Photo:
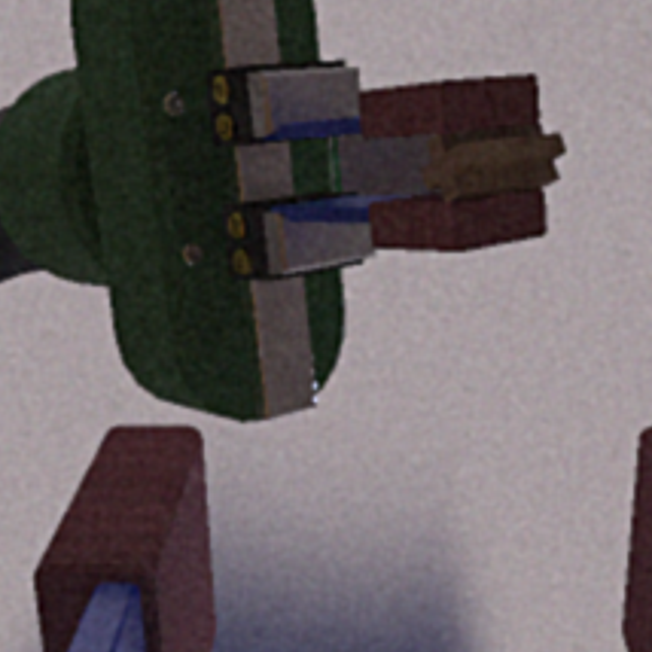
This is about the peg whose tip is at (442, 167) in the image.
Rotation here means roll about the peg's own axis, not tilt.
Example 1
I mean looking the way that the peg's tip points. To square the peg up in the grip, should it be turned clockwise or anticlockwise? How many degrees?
Anticlockwise, 21 degrees
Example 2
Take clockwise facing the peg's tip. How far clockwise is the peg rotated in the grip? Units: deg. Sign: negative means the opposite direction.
-21
